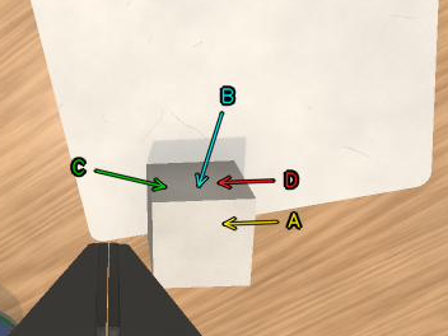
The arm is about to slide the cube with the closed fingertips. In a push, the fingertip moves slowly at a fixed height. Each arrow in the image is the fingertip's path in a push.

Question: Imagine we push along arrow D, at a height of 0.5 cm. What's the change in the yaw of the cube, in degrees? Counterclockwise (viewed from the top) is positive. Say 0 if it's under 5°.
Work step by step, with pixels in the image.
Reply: The push goes from (273, 180) to (219, 182).
In the image, it goes mostly left.
The center of mass is at (195, 221). Projected to the push's height, it's at (190, 204).
The push's line passes above the center of mass.
Pushing left, above the center of mass, turns it counterclockwise.
Answer: 19
